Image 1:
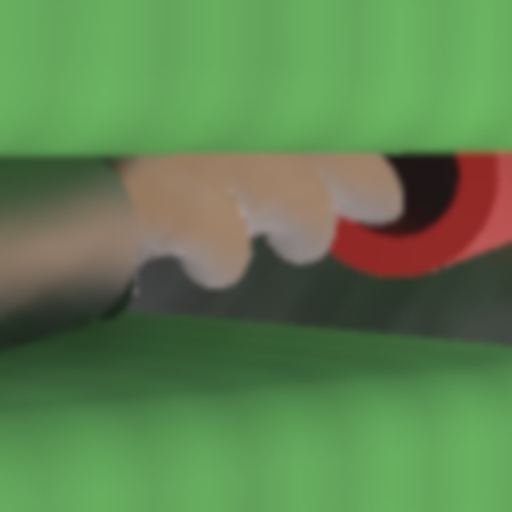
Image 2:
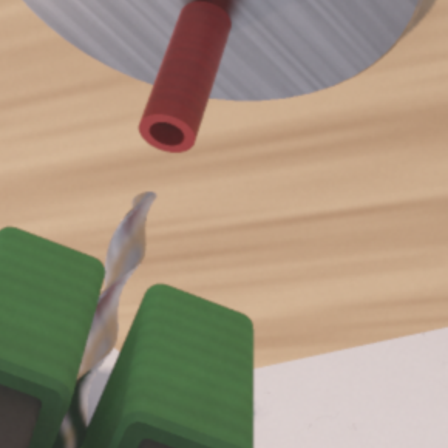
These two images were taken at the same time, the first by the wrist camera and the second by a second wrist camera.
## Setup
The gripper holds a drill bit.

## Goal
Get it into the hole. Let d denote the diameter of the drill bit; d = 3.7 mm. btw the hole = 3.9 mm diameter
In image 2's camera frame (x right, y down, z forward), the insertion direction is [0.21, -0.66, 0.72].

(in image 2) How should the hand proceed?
It's lined up and straight, so push it straight in.
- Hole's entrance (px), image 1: x=397, y=174
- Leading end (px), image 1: x=342, y=184
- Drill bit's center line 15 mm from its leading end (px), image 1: x=212, y=207
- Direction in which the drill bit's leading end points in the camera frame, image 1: [0.01, -0.01, 1.00]
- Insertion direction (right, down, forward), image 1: [0.01, -0.01, 1.00]
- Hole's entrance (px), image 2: x=166, y=134
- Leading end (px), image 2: x=144, y=198
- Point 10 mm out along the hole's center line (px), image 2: x=140, y=211
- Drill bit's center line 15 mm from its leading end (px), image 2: x=98, y=332
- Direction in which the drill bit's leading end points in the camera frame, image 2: [0.21, -0.66, 0.72]
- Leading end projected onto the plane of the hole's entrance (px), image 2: x=166, y=133
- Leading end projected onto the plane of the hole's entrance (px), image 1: x=397, y=175
